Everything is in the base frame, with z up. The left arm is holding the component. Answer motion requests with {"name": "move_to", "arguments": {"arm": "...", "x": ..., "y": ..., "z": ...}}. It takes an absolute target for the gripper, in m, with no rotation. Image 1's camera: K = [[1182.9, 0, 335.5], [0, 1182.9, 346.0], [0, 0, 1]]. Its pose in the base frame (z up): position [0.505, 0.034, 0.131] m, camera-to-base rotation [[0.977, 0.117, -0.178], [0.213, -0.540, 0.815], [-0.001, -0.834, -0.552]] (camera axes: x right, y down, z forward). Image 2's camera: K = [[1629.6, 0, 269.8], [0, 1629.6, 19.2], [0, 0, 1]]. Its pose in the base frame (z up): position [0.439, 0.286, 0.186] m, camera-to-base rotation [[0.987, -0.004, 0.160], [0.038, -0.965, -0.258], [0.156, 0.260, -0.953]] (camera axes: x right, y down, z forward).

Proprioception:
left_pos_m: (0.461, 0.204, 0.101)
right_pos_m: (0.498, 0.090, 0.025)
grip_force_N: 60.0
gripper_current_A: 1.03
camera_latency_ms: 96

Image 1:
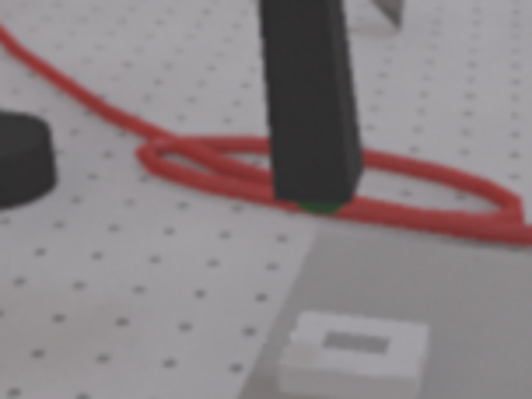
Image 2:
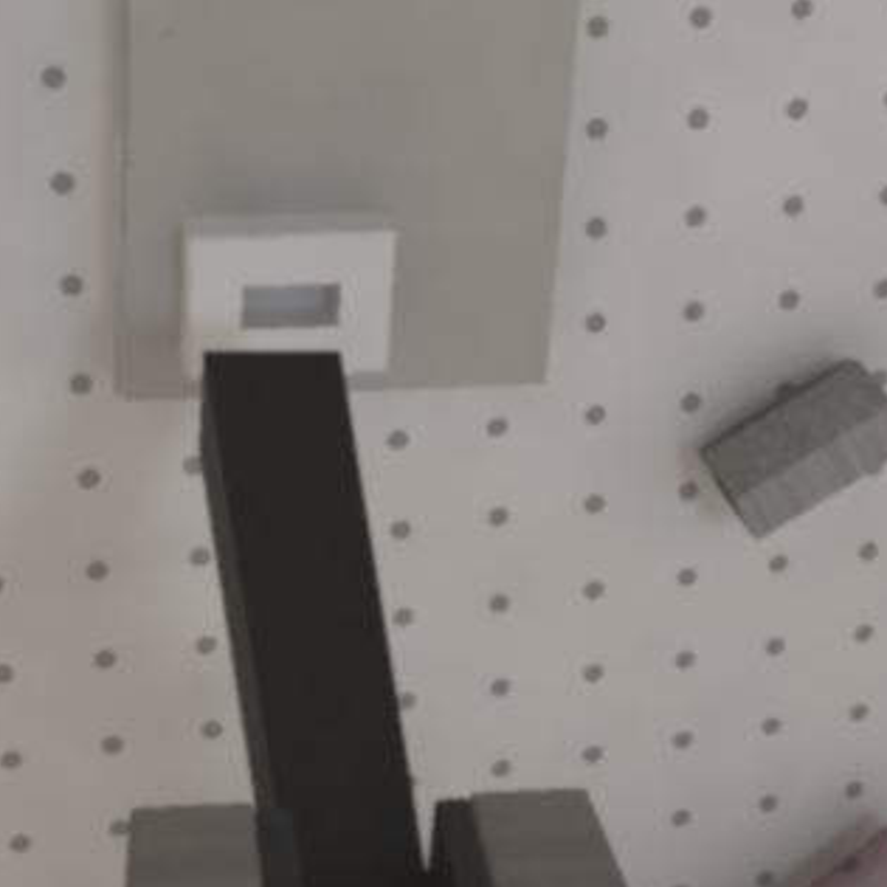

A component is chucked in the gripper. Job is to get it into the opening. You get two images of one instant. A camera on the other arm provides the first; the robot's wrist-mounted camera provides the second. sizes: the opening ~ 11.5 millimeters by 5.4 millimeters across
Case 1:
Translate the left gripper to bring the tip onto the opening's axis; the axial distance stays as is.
{"name": "move_to", "arguments": {"arm": "left", "x": 0.468, "y": 0.200, "z": 0.101}}
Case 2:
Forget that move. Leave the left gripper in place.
{"name": "move_to", "arguments": {"arm": "left", "x": 0.461, "y": 0.204, "z": 0.101}}
